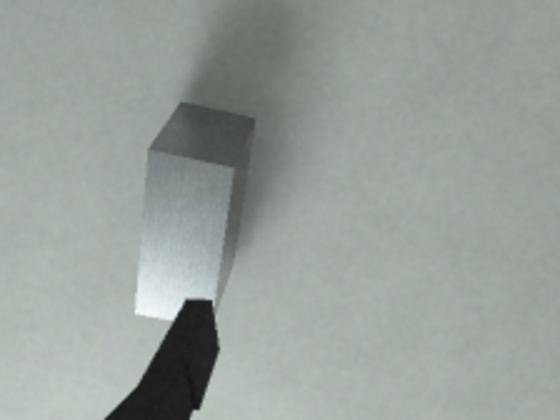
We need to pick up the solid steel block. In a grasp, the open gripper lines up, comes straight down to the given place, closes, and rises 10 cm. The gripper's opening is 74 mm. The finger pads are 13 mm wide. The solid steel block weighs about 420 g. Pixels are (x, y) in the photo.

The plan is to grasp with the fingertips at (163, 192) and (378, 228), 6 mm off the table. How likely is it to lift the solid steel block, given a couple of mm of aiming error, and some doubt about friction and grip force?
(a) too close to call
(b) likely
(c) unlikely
a
